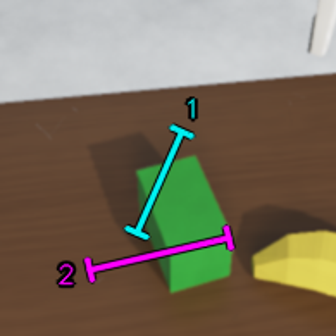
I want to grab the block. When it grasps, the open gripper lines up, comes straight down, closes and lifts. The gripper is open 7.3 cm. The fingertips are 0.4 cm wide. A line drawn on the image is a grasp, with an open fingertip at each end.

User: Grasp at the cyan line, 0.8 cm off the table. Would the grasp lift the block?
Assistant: No.
